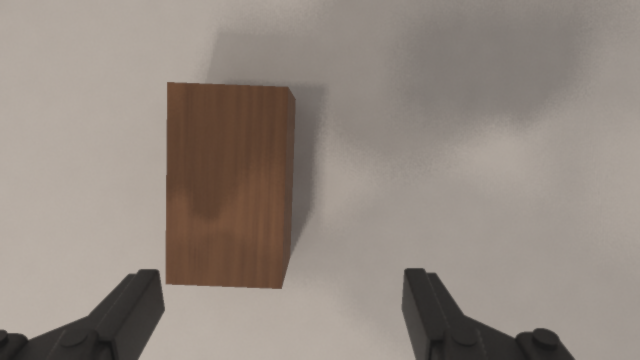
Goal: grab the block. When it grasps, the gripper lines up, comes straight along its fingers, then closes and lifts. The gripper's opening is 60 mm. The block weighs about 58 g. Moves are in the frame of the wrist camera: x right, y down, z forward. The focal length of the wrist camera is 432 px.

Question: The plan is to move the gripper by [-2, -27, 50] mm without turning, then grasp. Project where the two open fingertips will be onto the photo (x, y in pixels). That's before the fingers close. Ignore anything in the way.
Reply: [206, 182] and [370, 181]

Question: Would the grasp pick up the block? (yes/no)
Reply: no
